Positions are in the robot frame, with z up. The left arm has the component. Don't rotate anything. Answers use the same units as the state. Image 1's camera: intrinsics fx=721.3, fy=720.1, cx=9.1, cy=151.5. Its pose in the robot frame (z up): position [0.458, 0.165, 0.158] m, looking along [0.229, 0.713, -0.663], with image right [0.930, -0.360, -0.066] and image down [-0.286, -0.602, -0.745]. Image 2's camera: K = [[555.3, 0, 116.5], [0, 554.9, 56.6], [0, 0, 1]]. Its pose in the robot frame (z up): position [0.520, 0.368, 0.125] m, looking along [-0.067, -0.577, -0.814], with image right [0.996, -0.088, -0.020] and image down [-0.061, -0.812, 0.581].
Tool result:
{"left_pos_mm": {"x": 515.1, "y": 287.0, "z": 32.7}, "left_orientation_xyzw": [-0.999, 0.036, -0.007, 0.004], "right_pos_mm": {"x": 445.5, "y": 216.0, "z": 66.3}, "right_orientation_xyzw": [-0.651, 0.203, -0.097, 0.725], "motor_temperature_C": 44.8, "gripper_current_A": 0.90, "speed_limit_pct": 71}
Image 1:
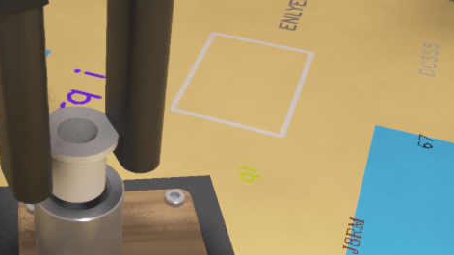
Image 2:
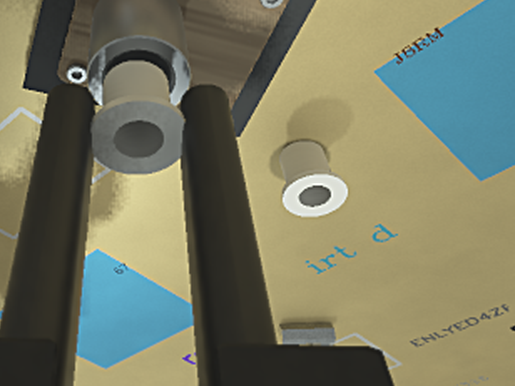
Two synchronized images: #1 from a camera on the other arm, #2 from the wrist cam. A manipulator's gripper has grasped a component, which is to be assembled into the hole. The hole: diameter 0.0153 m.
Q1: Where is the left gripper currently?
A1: {"x": 515.1, "y": 287.0, "z": 32.7}

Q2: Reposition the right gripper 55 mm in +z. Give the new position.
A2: {"x": 445.5, "y": 216.0, "z": 121.3}
